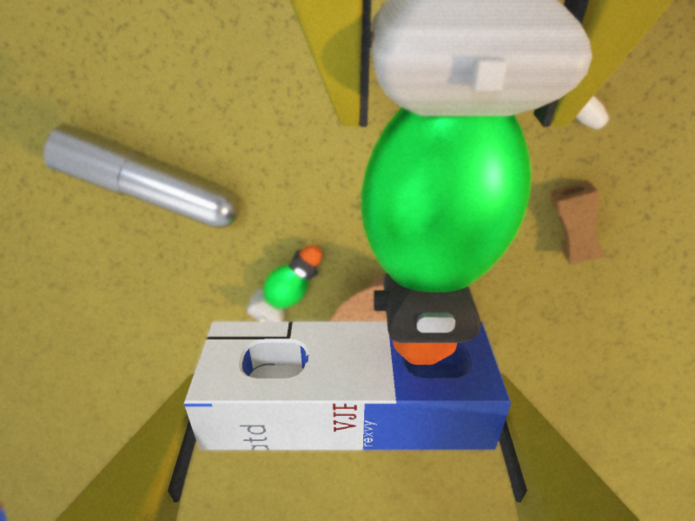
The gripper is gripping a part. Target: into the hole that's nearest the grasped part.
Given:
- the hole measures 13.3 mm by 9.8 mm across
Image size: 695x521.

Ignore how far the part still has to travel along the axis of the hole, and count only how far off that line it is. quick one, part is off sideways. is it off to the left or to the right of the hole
to the left
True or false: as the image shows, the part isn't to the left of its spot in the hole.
False
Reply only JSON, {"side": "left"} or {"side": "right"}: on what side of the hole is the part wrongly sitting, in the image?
{"side": "left"}
